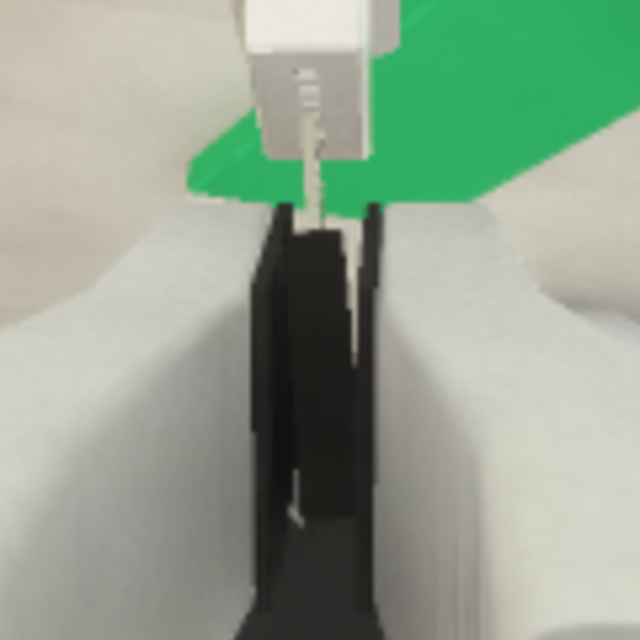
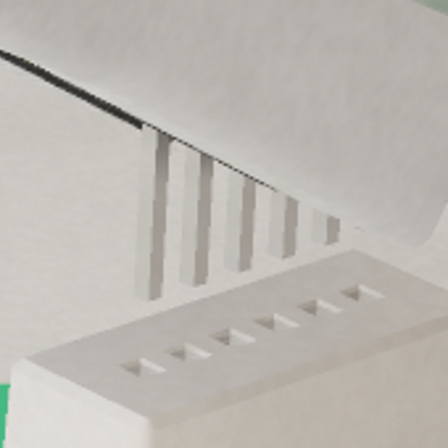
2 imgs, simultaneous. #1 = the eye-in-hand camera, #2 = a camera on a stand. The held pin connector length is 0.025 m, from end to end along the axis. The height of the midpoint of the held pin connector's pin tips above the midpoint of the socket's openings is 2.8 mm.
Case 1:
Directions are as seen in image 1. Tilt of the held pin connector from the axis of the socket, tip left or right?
left
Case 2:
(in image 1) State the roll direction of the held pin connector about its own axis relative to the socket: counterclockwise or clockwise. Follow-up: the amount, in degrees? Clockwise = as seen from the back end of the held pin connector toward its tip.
0°
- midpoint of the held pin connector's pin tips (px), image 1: (311, 152)
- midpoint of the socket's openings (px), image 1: (310, 110)
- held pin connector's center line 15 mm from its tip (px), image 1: (325, 379)
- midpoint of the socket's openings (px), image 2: (254, 330)
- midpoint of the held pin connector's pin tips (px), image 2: (259, 261)
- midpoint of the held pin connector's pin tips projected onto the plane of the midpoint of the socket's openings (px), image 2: (251, 329)
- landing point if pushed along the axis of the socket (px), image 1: (312, 110)
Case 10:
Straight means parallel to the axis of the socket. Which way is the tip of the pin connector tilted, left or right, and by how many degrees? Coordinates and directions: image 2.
Right, 3 degrees
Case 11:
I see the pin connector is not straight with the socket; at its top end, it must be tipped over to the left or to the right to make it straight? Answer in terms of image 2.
It must be tipped to the right.
